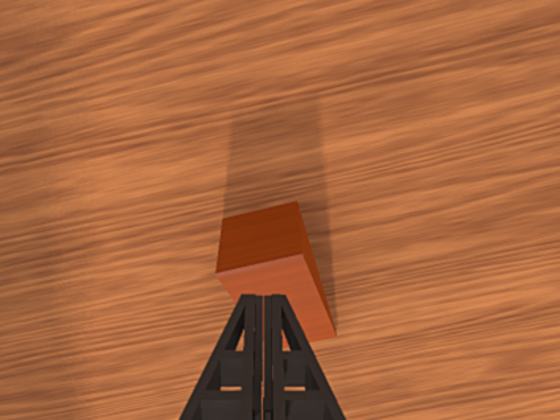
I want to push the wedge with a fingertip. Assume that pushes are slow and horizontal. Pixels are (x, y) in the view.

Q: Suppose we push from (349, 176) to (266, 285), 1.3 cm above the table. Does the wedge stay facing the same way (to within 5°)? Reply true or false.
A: false
